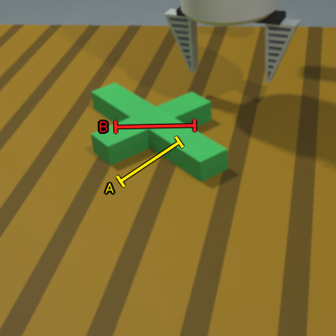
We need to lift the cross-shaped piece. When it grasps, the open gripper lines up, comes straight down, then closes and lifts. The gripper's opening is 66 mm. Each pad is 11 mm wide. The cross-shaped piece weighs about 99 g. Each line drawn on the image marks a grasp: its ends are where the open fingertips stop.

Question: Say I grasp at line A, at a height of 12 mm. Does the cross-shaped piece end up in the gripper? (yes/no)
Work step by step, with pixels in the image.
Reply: Open fingertips: (120, 181) and (179, 142)
Way in: a finger hits the cross-shaped piece at (187, 135).
Answer: no
